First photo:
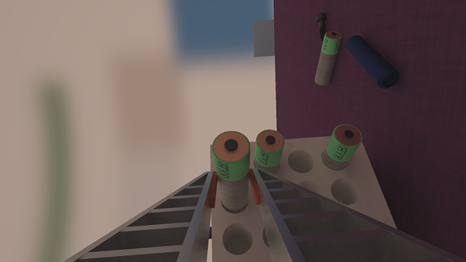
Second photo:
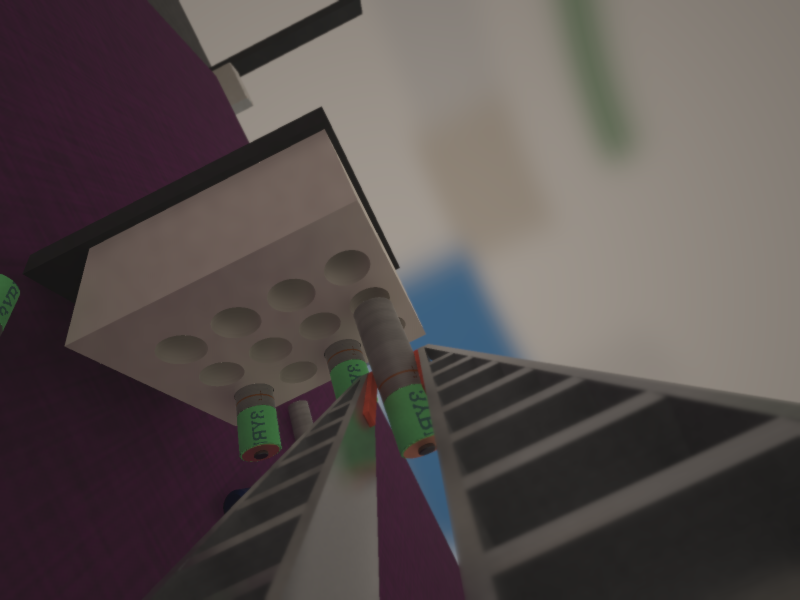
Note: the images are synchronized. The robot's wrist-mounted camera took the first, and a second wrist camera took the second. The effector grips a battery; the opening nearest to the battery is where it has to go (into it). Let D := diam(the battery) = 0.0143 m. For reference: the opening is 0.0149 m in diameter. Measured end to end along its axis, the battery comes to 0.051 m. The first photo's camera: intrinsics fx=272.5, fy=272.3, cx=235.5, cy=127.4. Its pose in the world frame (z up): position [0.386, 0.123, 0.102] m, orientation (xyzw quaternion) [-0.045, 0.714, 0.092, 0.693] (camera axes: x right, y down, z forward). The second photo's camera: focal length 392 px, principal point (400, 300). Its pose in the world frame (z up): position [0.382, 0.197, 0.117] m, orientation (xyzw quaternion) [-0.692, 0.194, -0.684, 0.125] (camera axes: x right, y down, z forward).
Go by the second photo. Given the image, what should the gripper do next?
It's lined up and straight, so guide it straight in.
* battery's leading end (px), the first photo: (234, 196)
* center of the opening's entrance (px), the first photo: (234, 199)
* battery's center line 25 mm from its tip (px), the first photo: (233, 175)
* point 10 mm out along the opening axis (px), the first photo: (234, 192)
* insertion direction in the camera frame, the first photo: [0.02, 0.58, 0.81]
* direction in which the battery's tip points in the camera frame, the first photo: [0.02, 0.58, 0.81]
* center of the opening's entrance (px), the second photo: (369, 302)
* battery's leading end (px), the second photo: (373, 310)
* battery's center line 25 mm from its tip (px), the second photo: (396, 370)
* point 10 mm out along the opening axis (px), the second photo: (378, 323)
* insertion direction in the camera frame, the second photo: [-0.33, -0.72, 0.62]
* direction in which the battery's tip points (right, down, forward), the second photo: [-0.33, -0.72, 0.62]
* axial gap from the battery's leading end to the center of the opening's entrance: 4.2 mm
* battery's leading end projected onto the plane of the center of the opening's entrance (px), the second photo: (369, 302)
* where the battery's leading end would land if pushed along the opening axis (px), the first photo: (234, 199)

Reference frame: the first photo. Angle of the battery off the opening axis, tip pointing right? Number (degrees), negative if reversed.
0.0
